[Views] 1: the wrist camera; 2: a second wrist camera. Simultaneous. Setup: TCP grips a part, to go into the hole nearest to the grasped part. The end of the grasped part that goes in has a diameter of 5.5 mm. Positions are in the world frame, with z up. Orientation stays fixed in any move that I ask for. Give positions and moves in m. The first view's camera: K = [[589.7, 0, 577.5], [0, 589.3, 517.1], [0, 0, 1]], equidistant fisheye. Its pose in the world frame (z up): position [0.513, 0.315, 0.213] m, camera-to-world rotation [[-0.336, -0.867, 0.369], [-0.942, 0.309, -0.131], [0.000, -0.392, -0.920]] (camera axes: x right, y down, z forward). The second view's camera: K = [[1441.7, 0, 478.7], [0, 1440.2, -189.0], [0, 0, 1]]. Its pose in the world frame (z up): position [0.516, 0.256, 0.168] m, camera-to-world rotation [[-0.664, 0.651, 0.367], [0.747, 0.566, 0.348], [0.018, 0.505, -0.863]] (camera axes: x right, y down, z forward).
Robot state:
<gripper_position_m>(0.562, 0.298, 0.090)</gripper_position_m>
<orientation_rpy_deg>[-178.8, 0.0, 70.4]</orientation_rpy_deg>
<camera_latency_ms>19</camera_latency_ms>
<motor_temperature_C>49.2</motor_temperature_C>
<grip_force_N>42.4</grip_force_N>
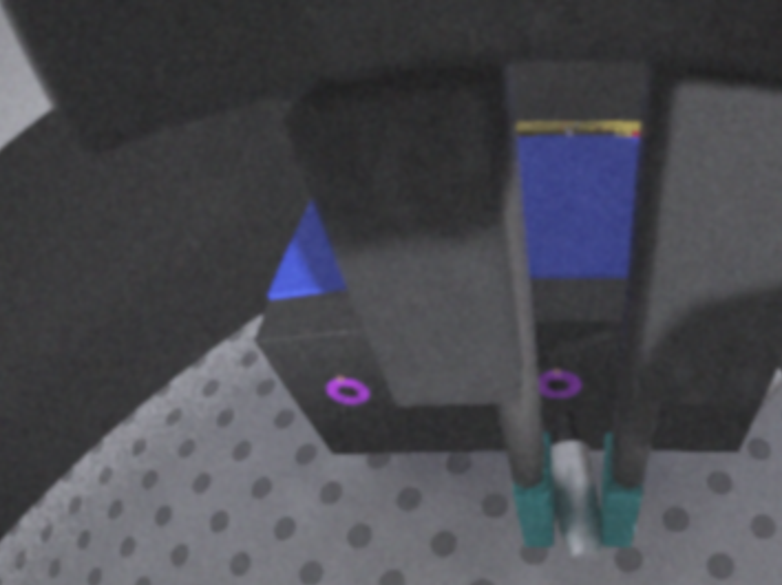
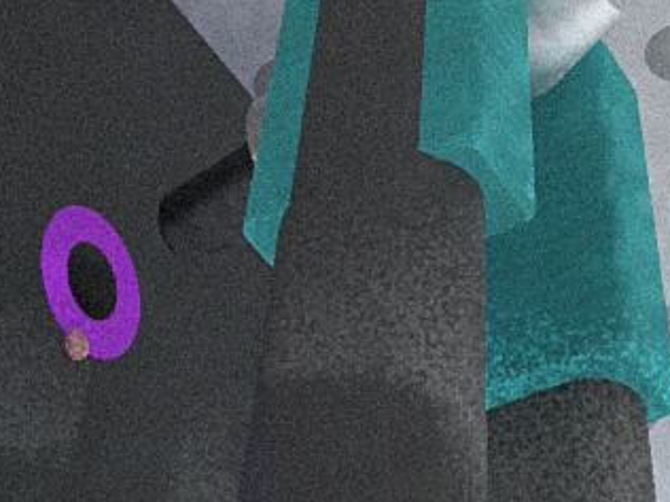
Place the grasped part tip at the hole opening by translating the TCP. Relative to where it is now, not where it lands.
(0.008, -0.002, 0.000)

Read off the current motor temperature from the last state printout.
49.2 C
